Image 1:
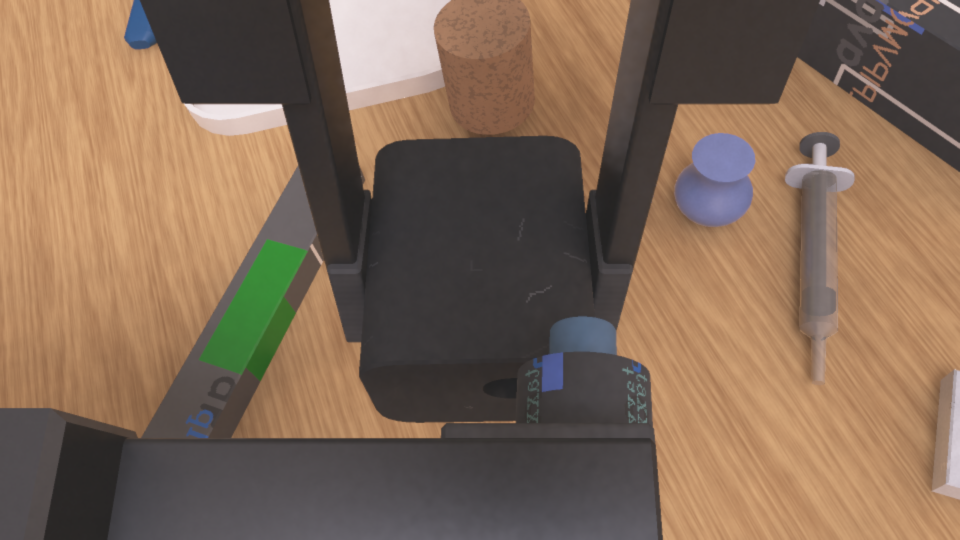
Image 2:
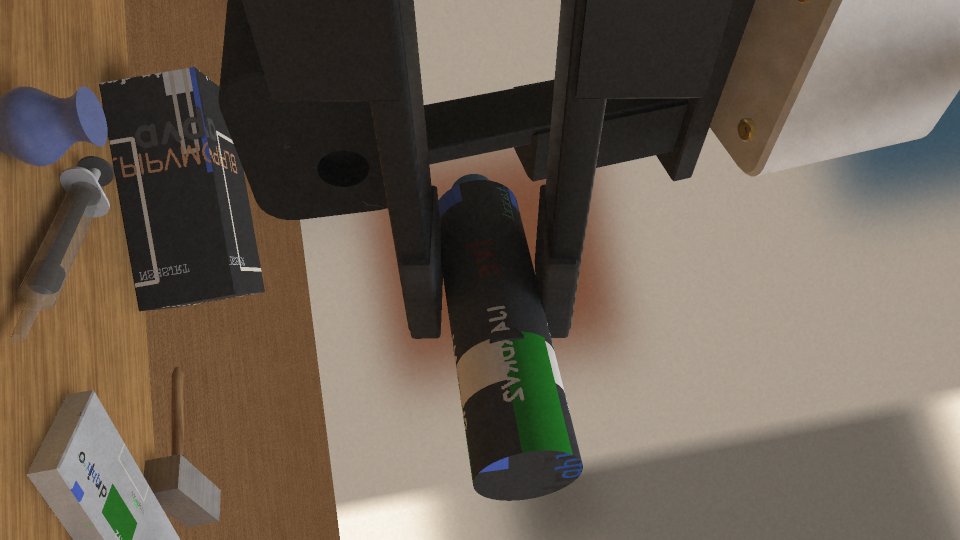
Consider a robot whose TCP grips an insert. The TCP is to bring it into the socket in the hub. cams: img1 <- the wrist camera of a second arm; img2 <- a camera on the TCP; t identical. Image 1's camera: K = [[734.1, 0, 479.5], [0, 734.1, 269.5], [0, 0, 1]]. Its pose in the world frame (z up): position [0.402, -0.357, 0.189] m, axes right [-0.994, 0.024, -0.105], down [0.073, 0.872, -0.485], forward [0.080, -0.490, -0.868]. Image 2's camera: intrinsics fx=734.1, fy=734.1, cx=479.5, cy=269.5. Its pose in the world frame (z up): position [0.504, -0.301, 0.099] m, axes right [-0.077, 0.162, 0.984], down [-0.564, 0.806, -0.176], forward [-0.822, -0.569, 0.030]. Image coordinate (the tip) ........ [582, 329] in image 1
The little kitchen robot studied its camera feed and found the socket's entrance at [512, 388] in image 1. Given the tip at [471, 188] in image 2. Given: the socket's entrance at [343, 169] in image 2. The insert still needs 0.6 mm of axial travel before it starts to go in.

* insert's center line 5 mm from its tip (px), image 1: [583, 367]
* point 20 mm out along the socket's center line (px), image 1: [516, 525]
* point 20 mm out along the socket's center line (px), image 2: [348, 255]
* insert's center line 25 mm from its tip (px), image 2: [491, 288]
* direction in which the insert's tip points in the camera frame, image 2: [-0.14, -0.76, 0.64]
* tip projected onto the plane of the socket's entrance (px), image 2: [471, 186]
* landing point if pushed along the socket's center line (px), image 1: [582, 325]
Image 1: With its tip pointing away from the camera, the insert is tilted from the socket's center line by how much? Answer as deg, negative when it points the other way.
0
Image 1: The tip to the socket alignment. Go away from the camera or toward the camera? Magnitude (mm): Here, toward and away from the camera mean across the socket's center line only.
22.7 mm away
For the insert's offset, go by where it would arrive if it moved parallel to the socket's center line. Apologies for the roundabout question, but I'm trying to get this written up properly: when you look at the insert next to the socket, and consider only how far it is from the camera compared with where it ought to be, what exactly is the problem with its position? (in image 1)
It's too close to the camera
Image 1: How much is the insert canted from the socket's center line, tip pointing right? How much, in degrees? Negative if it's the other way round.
4
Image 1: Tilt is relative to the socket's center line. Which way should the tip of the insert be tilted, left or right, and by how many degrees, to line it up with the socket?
Left, 4 degrees
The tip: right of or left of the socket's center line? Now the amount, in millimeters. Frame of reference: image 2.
23.3 mm right
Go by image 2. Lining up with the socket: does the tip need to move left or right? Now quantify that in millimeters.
23.3 mm left
